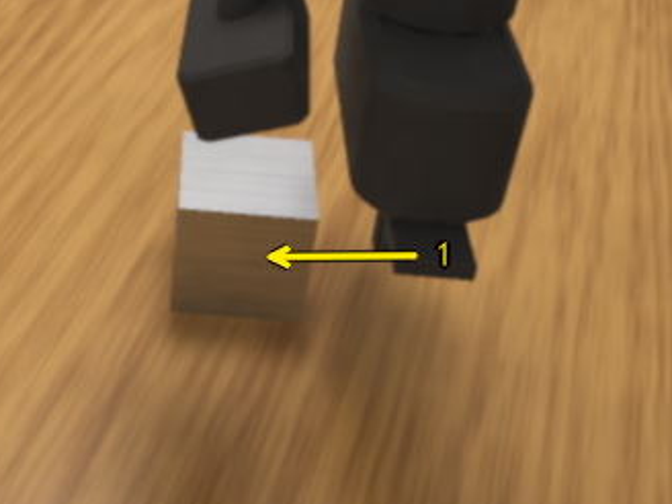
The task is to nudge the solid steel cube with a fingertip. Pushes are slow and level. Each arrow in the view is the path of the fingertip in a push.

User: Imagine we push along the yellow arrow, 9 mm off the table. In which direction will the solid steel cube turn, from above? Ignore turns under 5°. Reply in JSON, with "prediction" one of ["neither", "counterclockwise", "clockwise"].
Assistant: {"prediction": "neither"}
